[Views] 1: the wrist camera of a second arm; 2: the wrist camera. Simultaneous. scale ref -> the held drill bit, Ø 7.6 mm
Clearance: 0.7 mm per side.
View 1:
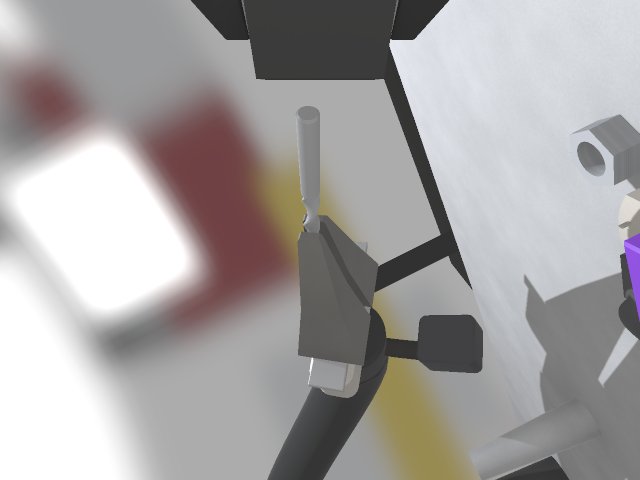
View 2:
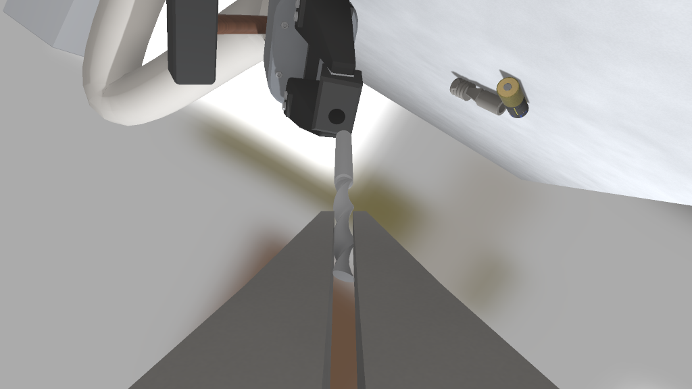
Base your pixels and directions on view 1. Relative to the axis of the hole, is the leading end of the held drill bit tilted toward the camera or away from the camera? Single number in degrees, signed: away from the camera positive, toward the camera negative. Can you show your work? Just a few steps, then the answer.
Leading end at (307, 112)
50 mm back along its center line: (310, 204)
If it were straight, that would be at (310, 204)
The difference has a component of 0.0 px away from the camera
At about 2.02 px/mm, that's 0.0 / 2.02 = 0.0 mm
Its rear end leans asin(0.0 / 50) = 0° that way
=> 0

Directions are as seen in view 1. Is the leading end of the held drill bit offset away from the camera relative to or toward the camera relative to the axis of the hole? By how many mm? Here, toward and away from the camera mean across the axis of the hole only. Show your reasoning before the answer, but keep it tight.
View 1: leading end at (307, 112), hole at (303, 52)
View 2: leading end at (343, 136), hole at (336, 116)
Let g be the gap along the axis, d the offset away from view 1's camera, and s the offset to the right in view 1
s ≈ 0.7 mm
In view 1 it looks 17.1 mm out along the axis: 0.8 g - 0.6 d = 17.1
In view 2 it looks 3.6 mm across the axis (right is positive): 0.98 d + 0.2 s = 3.6
Solving: g = 24.0 mm, d = 3.5 mm
=> Away, 3.5 mm

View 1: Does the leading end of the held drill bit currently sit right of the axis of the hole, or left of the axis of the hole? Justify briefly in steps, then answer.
Leading end at (307, 112), hole at (303, 52)
Gap along the axis ≈ 23.9 mm
Pushed straight in, it lands at (305, 42)
Its miss has a component of 2.6 px right
Scale that way ≈ 3.92 px/mm
Offset = 2.6 / 3.92 = 0.7 mm
=> Right
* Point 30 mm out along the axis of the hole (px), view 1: (306, 135)
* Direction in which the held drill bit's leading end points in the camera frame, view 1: [0.00, -0.49, -0.87]
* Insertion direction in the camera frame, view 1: [0.00, -0.49, -0.87]
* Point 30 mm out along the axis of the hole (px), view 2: (335, 142)
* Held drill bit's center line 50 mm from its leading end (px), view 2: (343, 194)
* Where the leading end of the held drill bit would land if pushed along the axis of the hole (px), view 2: (343, 117)
